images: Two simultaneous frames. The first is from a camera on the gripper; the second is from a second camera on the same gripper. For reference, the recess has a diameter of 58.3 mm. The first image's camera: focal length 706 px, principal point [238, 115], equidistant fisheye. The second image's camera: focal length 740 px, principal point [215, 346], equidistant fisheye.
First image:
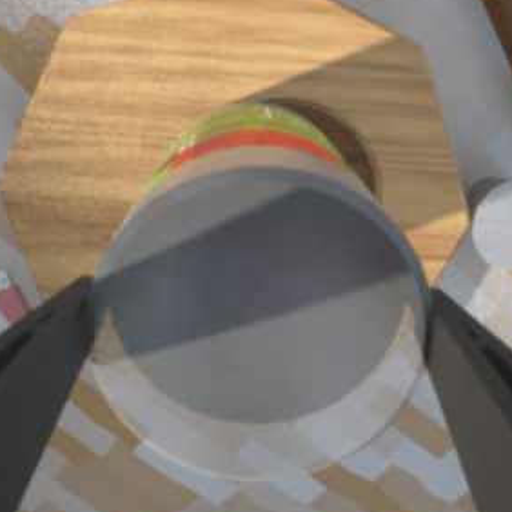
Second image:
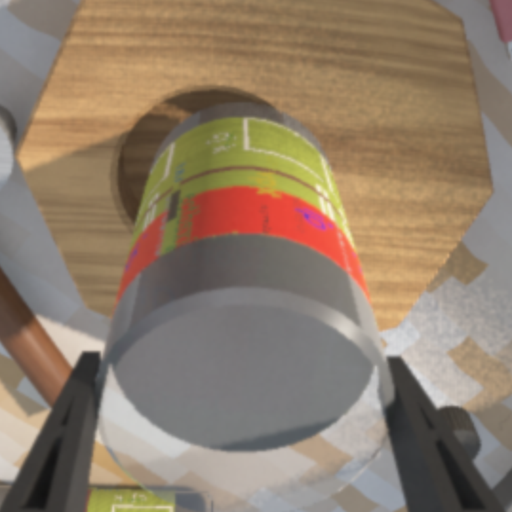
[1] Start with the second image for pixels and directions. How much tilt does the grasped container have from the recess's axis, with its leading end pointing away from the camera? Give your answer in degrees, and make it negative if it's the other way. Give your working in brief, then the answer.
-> If it were straight, the grasped container would be seen about 22° from end-on
It's seen about 23° from end-on
Its back end leans 23 - 22 = 1° away from the camera, so its leading end points toward the camera
Final answer: -1
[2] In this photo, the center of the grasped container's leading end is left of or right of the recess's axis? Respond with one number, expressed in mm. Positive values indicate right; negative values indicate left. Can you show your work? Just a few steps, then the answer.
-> Leading end at [240, 187], recess at [209, 180]
Gap along the axis ≈ 1.4 mm
Pushed straight in, it lands at [240, 185]
Its miss has a component of 31.0 px right
Scale that way ≈ 3.2 px/mm
Offset = 31.0 / 3.2 = 9.7 mm
Final answer: 9.7
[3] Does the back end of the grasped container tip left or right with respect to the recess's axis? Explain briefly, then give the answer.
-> Leading end at [240, 187]
50 mm back along its center line: [242, 264]
If it were straight, that would be at [249, 259]
The difference has a component of 7.7 px left
At about 3.97 px/mm, that's 7.7 / 3.97 = 1.9 mm
Its back end leans asin(1.9 / 50) = 2° that way, so its leading end points right
Final answer: Left
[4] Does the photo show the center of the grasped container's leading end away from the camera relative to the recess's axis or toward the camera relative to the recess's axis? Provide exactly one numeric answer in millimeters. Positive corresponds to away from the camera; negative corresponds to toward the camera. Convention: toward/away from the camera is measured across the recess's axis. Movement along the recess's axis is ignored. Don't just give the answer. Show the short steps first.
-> The second image: leading end at [240, 187], recess at [209, 180]
The first image: leading end at [251, 192], recess at [283, 196]
Let g be the gap along the axis, d the offset away from the second image's camera, and s the offset to the right in the second image
s ≈ 9.7 mm
In the second image it looks 2.2 mm out along the axis: 0.36 g + 0.93 d - 0.05 s = 2.2
In the first image it looks -2.1 mm out along the axis: 0.25 g - 0.97 d - 0.01 s = -2.1
Solving: g = 1.3 mm, d = 2.4 mm
Final answer: 2.4
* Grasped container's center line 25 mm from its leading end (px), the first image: [253, 212]
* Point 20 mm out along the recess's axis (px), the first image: [284, 214]
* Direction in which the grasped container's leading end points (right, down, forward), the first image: [0.01, -0.11, 0.99]
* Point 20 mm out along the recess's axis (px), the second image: [209, 205]
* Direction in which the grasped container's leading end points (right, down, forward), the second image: [0.02, -0.58, 0.81]
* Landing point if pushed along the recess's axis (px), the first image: [252, 191]
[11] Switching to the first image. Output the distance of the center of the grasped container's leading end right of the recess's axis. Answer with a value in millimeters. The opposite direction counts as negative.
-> -9.8
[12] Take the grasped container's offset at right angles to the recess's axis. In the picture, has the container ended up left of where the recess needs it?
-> Yes
